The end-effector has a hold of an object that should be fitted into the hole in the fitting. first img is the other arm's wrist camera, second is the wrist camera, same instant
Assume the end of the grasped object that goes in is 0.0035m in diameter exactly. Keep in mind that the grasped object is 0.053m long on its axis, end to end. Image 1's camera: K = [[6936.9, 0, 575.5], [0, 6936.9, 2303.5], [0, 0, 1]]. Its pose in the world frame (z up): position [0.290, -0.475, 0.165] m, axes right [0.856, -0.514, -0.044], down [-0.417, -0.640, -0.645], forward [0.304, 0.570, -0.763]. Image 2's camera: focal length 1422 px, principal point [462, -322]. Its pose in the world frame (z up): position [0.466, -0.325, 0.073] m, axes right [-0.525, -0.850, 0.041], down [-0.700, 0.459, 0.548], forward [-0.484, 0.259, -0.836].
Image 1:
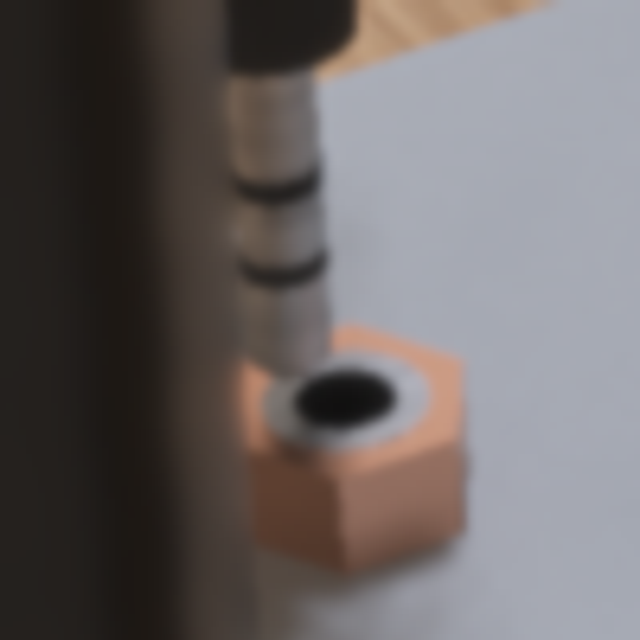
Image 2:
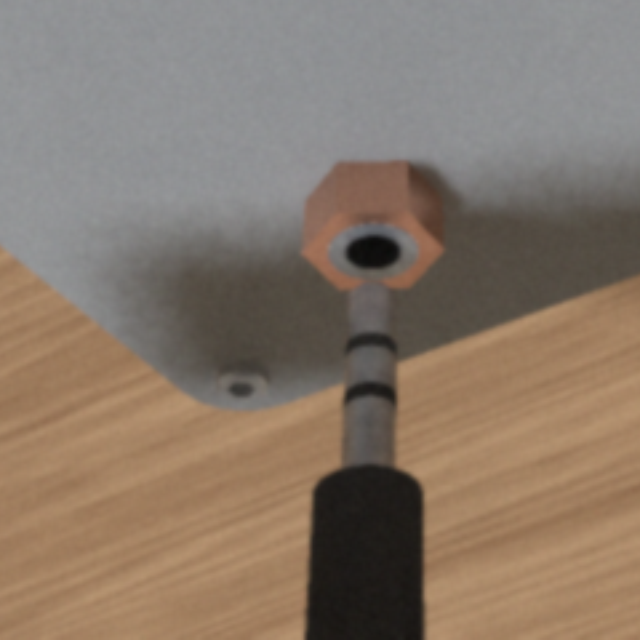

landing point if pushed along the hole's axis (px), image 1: [292, 400]
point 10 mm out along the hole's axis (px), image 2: [371, 388]
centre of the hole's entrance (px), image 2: [373, 251]
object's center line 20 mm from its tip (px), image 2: [365, 599]
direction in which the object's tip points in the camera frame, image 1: [0.03, 0.65, 0.76]
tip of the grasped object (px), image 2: [372, 291]
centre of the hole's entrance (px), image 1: [345, 400]
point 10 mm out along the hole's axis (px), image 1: [326, 167]
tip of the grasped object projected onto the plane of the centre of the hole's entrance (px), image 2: [372, 269]
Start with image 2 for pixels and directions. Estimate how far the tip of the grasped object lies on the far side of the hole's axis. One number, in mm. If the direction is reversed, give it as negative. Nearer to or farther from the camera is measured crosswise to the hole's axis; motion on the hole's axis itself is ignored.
2.0
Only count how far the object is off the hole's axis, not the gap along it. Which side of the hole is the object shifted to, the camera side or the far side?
The far side, 2.0 mm.
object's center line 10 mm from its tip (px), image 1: [271, 124]
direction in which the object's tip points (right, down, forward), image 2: [-0.03, -0.54, 0.84]
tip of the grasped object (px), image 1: [288, 360]
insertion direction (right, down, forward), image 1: [0.04, 0.64, 0.76]
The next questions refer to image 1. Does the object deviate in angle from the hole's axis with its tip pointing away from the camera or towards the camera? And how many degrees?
0 degrees
